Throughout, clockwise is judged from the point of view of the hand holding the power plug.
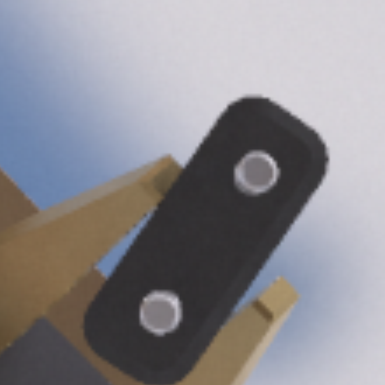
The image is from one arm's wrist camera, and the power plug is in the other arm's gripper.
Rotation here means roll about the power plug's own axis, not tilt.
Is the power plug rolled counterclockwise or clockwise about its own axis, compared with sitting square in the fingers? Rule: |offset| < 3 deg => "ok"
clockwise
